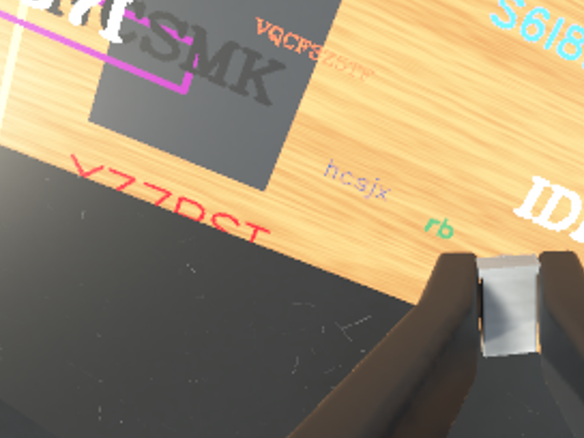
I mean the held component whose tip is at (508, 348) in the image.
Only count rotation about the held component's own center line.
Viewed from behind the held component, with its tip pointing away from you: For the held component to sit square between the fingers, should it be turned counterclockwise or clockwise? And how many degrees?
Clockwise, 9 degrees
